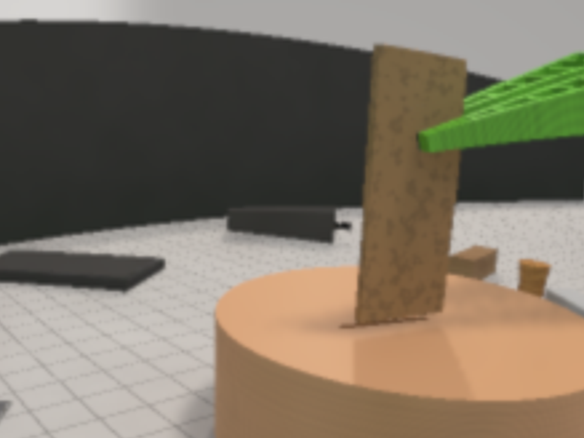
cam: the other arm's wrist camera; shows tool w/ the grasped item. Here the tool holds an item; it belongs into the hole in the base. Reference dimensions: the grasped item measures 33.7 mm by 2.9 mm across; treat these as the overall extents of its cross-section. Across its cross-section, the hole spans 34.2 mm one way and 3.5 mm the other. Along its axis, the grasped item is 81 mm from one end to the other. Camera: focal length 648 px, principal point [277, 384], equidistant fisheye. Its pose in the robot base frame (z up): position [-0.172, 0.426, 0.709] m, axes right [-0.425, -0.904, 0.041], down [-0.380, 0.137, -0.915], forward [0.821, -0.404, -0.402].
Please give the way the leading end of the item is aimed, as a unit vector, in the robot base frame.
[0.00, 0.00, -1.00]

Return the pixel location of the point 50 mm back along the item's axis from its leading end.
[415, 154]

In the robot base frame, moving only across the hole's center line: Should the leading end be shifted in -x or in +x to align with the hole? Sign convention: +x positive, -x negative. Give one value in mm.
6.3

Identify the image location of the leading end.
[400, 316]

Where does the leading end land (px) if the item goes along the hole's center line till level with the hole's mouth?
[399, 328]

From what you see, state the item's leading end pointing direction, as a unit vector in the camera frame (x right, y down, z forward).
[-0.04, 0.91, 0.40]

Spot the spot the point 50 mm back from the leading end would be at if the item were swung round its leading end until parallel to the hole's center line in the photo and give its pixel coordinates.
[415, 154]

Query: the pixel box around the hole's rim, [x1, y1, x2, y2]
[336, 316, 430, 329]

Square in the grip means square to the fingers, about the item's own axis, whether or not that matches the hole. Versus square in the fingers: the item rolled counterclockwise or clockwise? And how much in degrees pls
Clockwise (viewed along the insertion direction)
counterclockwise, 4°

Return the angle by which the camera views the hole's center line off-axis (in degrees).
72°

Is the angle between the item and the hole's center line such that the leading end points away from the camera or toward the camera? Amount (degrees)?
0°

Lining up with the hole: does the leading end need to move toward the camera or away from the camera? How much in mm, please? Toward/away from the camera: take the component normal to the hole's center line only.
Unclear from this view: somewhere between 5.0 mm toward and 7.0 mm away. I'd look again from closer, or from another side.

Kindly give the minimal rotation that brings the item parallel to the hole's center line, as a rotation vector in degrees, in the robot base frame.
[0, 0, 0]

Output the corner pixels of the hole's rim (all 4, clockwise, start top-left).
[336, 325], [424, 316], [430, 319], [342, 329]

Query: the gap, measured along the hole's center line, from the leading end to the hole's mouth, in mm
3.9 mm

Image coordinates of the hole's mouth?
[385, 322]

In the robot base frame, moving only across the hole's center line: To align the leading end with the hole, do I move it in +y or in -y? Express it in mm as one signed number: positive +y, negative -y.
1.0

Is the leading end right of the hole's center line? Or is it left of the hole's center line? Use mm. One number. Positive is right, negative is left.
4.5

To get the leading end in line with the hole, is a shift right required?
no
